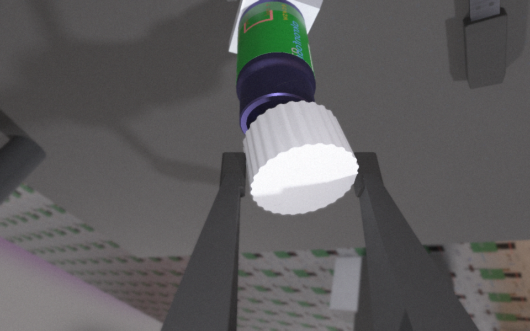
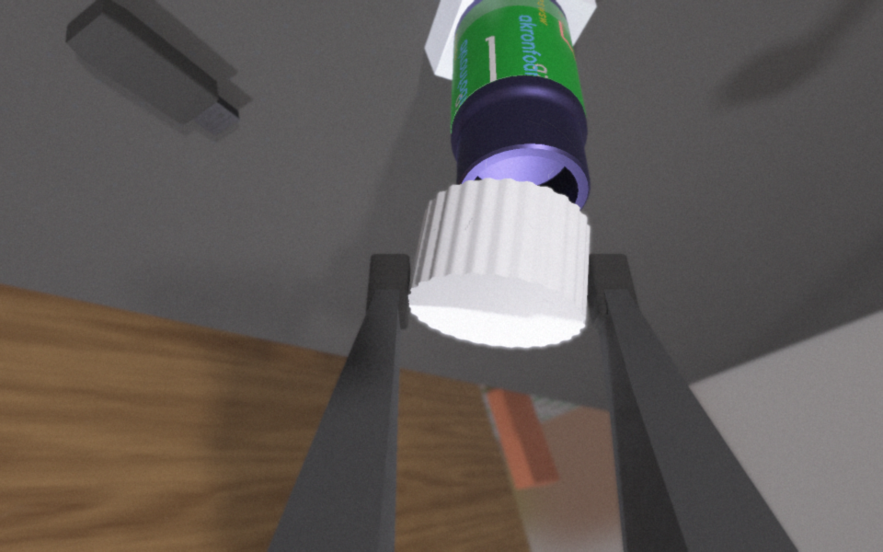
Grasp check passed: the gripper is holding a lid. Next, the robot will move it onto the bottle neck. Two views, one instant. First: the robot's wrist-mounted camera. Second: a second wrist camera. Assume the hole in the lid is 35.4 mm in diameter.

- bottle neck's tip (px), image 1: [278, 123]
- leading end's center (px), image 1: [291, 140]
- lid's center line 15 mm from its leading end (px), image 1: [299, 167]
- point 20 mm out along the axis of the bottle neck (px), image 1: [280, 160]
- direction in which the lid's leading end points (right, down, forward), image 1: [-0.16, -0.73, 0.66]
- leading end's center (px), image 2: [504, 229]
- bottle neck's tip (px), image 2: [522, 196]
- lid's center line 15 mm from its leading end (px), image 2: [498, 283]
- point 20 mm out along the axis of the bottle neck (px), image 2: [527, 259]
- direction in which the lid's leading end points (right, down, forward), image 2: [0.16, -0.88, 0.44]
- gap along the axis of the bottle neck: 10.4 mm
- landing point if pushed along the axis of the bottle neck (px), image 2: [503, 198]
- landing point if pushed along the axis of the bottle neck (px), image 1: [289, 122]

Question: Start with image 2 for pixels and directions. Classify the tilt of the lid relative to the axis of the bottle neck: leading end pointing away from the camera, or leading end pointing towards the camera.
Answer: towards

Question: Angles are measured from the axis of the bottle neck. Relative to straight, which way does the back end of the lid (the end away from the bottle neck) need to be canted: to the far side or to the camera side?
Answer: Camera side

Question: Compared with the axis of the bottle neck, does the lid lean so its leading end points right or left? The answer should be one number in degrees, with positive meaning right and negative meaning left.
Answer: 9

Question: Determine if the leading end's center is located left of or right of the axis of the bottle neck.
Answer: left

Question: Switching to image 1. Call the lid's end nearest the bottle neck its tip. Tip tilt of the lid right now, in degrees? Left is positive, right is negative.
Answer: +8°

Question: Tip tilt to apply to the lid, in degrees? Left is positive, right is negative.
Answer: -8°
